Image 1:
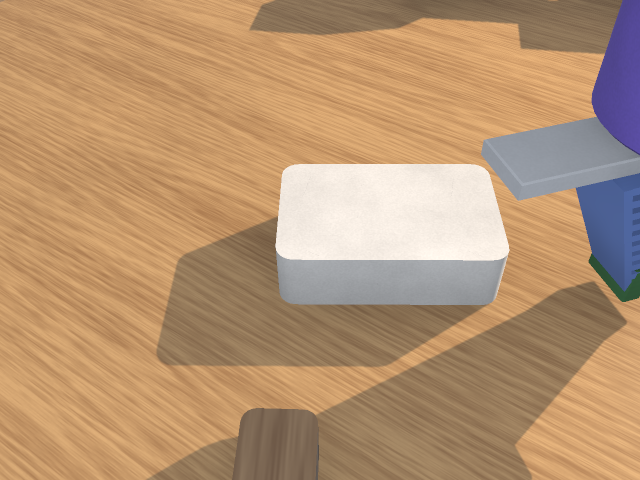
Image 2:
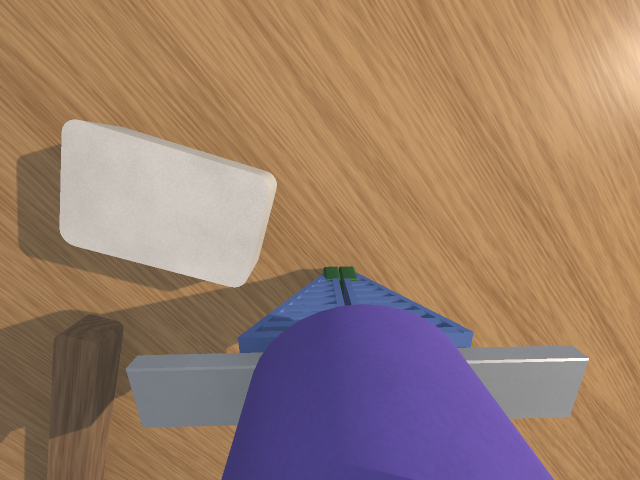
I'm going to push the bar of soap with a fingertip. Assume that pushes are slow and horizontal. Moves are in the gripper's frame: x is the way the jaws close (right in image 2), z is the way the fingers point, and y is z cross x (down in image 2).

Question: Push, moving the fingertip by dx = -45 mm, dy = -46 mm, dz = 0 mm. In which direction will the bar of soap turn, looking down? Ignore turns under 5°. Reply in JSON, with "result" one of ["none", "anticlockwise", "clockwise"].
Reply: {"result": "anticlockwise"}
